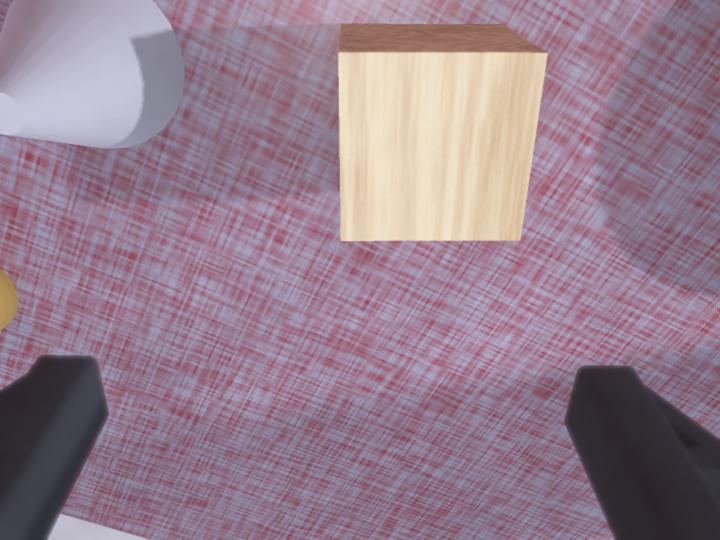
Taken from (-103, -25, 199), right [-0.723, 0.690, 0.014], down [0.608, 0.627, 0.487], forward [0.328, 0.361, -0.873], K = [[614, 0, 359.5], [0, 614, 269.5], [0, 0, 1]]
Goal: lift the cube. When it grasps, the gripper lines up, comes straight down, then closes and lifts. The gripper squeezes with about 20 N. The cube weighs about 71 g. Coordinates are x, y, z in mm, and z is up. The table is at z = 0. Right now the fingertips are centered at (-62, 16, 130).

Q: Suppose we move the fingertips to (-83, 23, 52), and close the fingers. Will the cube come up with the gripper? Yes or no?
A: No
